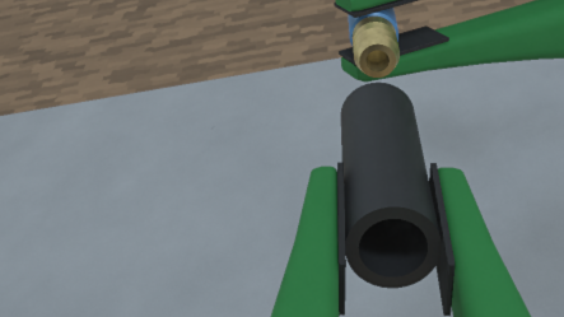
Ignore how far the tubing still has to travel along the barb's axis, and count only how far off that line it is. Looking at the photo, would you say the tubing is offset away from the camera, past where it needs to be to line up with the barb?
Yes

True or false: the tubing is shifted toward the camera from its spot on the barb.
False

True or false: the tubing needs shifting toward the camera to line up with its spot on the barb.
True

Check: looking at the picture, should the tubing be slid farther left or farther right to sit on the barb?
Farther right

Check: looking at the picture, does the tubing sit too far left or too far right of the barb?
Too far left
